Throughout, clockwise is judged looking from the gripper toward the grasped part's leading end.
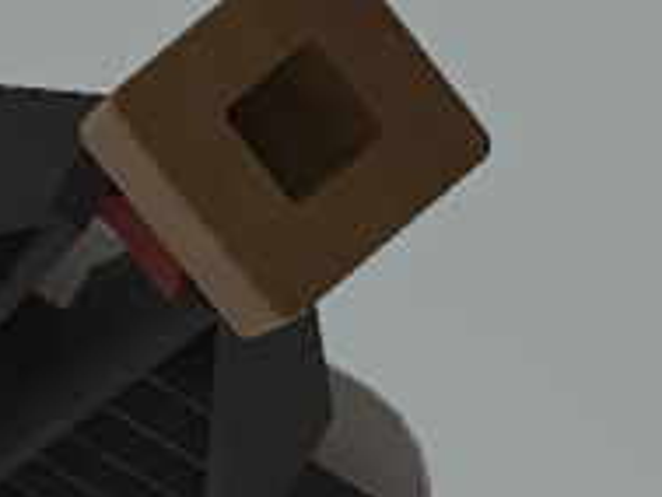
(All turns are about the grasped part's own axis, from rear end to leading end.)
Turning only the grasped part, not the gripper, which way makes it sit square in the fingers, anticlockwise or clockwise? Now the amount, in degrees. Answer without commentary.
Clockwise, 20°
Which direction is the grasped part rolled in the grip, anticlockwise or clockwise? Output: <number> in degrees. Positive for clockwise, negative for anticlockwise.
-20
